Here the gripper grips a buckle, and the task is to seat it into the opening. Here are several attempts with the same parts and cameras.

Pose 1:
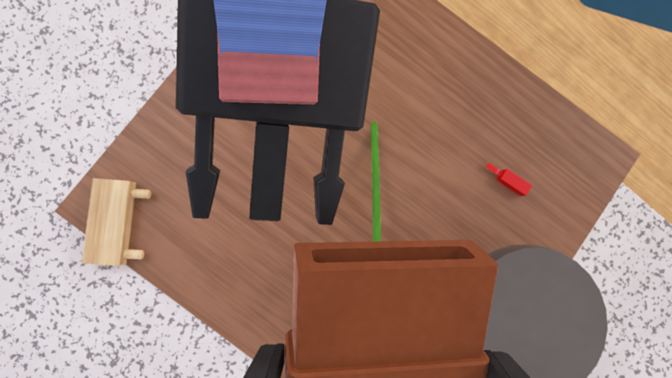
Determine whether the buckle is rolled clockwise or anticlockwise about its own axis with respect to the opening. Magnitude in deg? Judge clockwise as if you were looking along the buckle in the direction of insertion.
2 deg anticlockwise
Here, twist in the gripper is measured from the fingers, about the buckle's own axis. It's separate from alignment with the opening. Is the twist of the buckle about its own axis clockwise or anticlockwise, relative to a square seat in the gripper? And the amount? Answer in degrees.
1 deg clockwise
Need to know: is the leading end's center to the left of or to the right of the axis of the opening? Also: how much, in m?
0.0269 m left
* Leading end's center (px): (264, 217)
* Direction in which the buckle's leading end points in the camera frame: [-0.12, 0.95, 0.28]
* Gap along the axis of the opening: 0.0044 m

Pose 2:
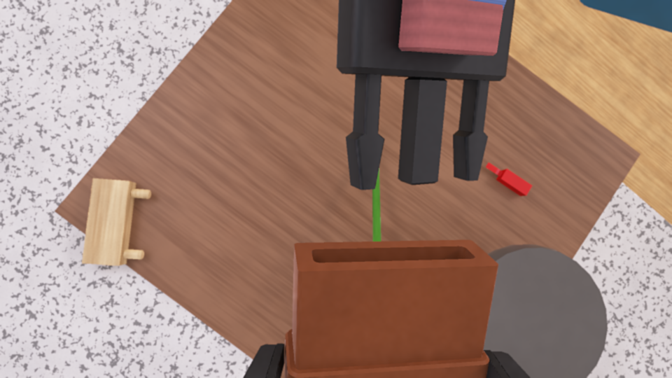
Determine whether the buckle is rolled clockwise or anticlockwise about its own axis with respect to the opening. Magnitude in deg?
17 deg anticlockwise
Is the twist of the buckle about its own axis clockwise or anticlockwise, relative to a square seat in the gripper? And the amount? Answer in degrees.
0 deg
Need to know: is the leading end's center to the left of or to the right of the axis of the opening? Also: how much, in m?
0.0032 m right
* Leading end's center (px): (417, 182)
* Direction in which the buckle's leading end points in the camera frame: [-0.03, 0.97, 0.23]
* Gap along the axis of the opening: 0.0141 m

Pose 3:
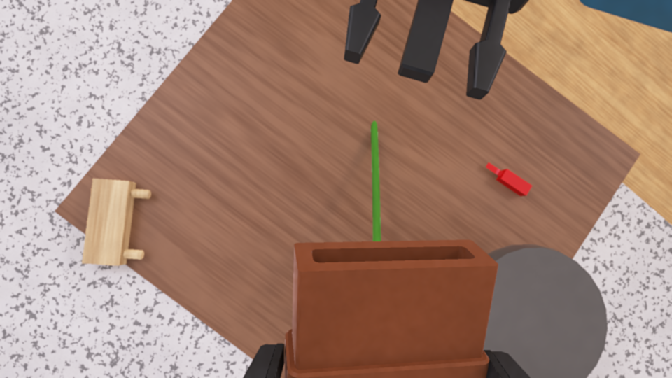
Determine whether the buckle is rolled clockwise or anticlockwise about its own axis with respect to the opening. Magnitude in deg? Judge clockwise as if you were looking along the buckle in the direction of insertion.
11 deg clockwise
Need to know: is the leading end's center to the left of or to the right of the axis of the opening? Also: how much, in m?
0.0006 m right
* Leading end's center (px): (414, 75)
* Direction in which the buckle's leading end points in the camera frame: [-0.28, 0.95, -0.15]
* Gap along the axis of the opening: 0.0347 m
